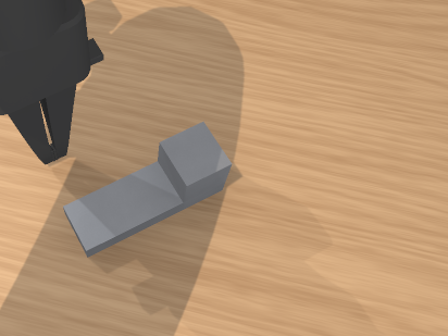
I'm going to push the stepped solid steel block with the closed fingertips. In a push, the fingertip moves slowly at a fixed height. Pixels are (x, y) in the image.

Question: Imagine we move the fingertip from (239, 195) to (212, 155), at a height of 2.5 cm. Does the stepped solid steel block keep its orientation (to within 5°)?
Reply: No
